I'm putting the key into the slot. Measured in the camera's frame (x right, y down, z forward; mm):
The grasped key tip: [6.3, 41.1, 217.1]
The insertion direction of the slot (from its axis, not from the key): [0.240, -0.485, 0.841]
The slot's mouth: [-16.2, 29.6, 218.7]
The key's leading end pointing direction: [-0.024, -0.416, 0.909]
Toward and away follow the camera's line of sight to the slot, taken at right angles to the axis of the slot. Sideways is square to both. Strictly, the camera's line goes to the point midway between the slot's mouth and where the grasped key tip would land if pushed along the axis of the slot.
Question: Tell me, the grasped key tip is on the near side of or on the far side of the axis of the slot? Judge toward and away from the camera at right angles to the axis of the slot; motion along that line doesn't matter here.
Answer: far side
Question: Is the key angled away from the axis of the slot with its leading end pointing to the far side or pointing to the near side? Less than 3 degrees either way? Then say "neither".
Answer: far side
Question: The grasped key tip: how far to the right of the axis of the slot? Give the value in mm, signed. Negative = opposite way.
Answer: 25.3
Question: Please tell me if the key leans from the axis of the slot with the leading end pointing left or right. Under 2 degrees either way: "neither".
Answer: left
